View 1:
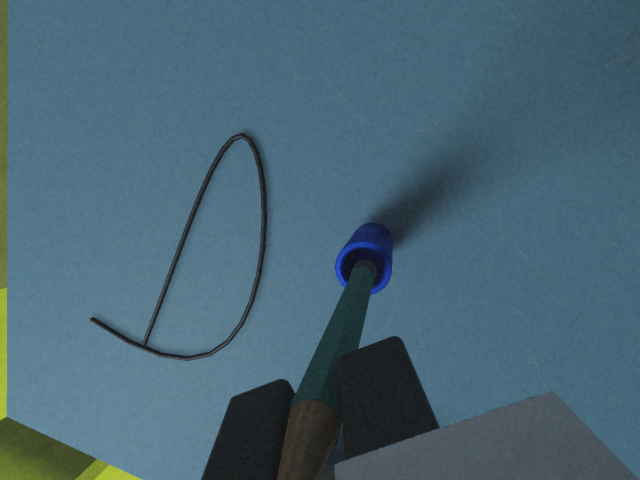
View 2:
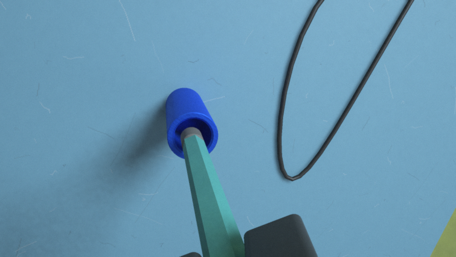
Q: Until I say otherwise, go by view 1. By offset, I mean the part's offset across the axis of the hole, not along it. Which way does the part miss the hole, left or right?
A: right
